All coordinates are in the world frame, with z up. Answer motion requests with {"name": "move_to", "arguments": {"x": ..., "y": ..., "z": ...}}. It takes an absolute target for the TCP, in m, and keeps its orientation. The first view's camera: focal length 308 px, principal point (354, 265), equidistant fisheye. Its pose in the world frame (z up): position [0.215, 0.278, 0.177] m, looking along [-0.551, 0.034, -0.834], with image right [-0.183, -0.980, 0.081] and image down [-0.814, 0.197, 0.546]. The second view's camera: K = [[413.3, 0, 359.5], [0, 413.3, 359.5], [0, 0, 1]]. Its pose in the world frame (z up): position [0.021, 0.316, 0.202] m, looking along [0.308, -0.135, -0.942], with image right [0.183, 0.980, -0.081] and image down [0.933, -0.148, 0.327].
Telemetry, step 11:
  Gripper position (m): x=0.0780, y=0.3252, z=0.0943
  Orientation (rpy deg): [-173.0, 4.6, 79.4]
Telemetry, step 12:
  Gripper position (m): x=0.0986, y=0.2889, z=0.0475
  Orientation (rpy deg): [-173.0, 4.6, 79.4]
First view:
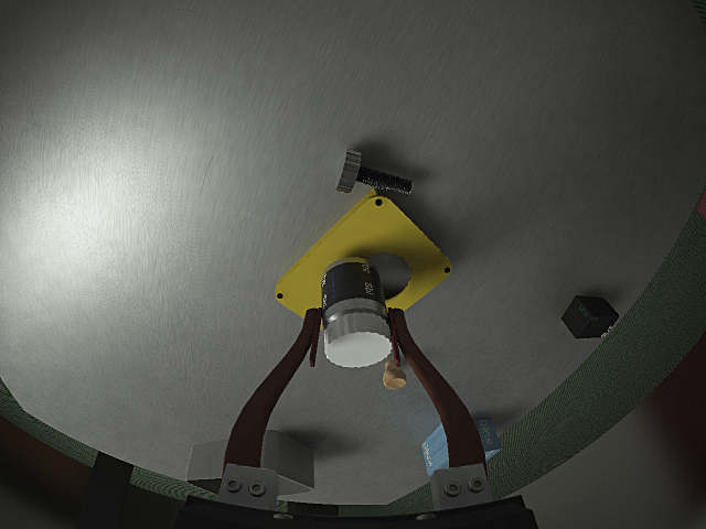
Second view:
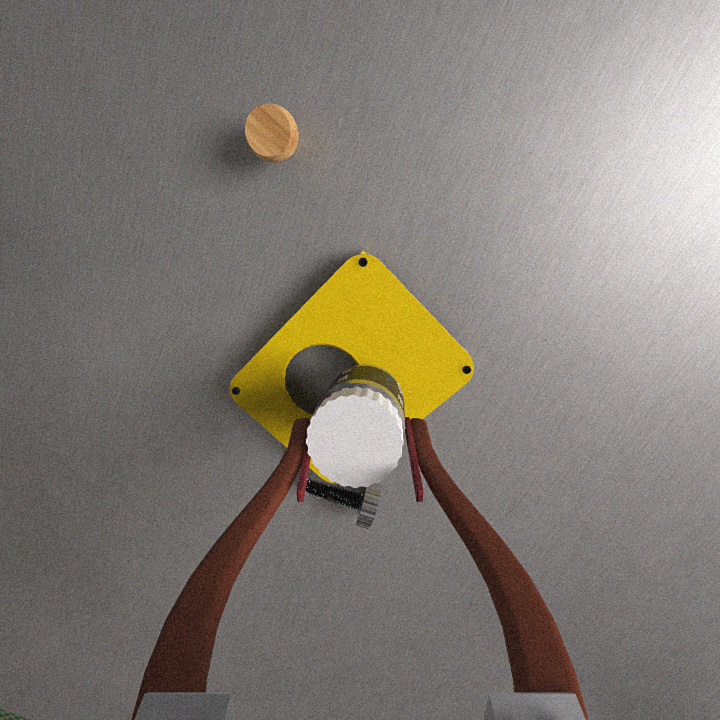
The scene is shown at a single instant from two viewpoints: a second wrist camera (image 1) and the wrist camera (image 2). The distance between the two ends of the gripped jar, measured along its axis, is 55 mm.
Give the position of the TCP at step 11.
x=0.0780, y=0.3252, z=0.0943
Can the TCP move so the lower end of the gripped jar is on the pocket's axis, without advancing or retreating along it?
{"name": "move_to", "arguments": {"x": 0.0884, "y": 0.2688, "z": 0.0475}}
